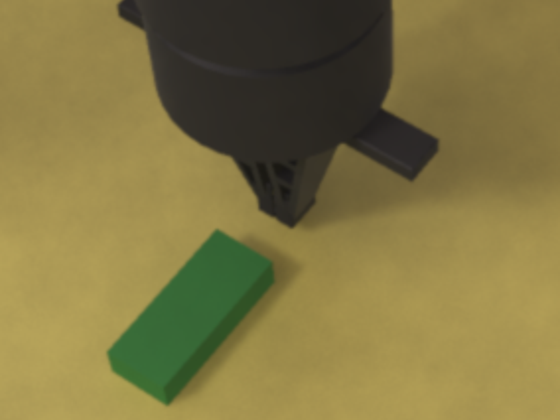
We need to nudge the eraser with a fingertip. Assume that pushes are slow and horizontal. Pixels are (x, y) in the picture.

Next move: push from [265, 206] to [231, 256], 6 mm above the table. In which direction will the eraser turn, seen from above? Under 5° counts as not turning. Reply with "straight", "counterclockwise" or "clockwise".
straight
